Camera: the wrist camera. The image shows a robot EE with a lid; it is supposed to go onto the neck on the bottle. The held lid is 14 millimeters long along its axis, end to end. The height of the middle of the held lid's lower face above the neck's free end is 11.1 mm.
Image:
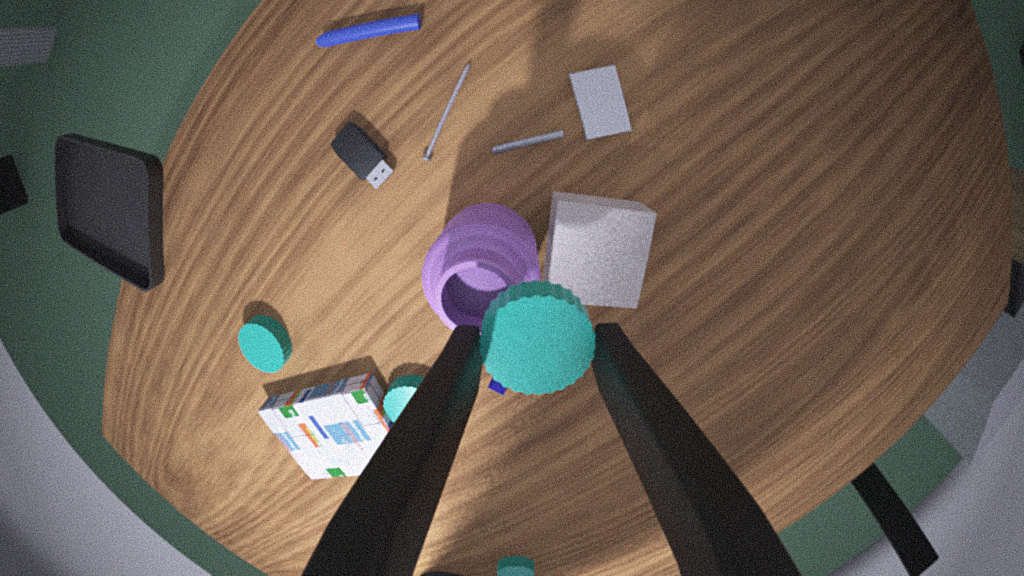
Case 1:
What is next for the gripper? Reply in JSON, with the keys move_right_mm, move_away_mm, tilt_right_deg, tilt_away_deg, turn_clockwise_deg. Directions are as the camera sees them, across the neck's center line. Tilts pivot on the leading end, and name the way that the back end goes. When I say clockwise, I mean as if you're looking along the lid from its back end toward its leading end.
{"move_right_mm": -24.3, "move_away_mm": -5.2, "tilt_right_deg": 0, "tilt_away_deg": 0, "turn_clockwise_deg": 0}
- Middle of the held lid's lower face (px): (536, 330)
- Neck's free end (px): (475, 300)
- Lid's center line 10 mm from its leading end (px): (537, 343)
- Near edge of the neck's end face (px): (477, 261)
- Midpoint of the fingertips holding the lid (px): (537, 348)
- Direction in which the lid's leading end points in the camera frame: [0.01, -0.39, 0.92]
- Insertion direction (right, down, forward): [0.02, -0.39, 0.92]
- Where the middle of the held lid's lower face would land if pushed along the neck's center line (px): (535, 316)
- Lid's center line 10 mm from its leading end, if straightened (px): (537, 343)
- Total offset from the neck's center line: 24.8 mm
